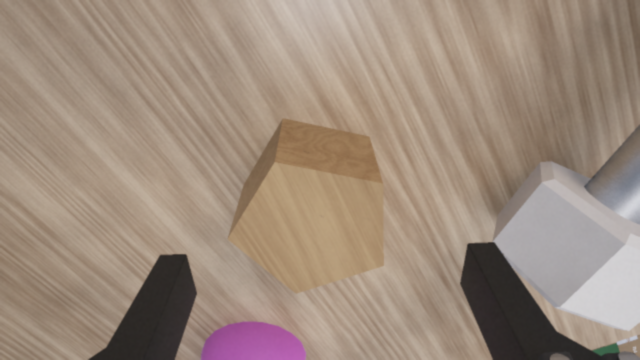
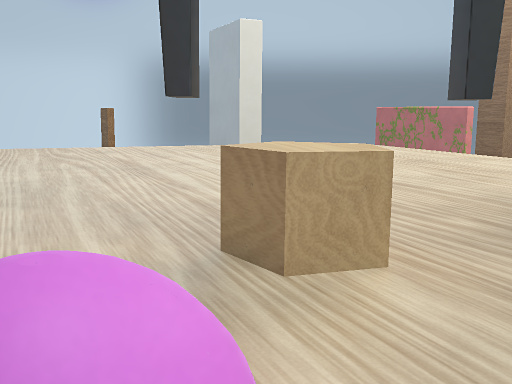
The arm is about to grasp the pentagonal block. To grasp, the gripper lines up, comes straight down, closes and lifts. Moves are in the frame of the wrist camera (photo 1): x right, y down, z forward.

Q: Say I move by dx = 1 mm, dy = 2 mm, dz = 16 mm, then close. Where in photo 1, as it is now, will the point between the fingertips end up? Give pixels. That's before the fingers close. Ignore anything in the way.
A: (328, 264)

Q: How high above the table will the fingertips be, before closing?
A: 43 mm

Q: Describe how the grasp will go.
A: The fingers miss it, and close on air.

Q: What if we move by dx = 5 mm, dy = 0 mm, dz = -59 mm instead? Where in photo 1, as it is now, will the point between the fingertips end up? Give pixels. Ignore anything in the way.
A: (362, 342)

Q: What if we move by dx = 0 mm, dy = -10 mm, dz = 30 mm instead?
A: (326, 228)

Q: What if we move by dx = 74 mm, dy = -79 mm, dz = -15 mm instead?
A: (580, 10)

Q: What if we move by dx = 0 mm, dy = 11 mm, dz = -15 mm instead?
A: (328, 319)

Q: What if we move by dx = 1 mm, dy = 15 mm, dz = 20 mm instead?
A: (327, 297)

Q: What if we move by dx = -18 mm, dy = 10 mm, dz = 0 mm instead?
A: (273, 301)

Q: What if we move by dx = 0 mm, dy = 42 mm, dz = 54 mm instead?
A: (325, 333)
